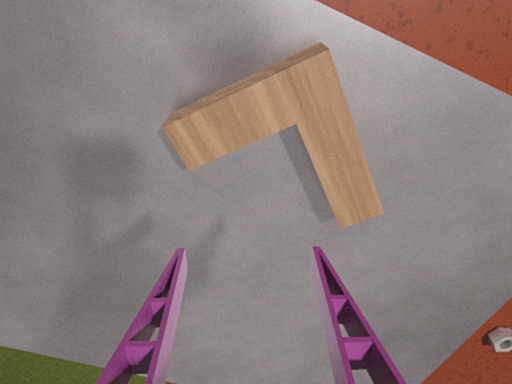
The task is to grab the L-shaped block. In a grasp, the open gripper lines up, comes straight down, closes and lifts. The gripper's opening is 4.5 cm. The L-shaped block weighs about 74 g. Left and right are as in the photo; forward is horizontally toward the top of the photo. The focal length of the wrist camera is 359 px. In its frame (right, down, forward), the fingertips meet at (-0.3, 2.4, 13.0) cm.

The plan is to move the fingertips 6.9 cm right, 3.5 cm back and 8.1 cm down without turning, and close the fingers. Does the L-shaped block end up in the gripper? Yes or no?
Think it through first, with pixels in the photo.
Open fingertips: (325, 213) and (399, 212)
Their height above the table: 3.1 cm
Way in: clear.
Between the pads: nothing. They close 0.6 cm short of it.
Answer: No

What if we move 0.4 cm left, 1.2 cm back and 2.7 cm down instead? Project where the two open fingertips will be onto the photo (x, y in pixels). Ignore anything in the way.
(189, 241) and (291, 239)

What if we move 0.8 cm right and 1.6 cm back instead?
(210, 291) and (327, 289)
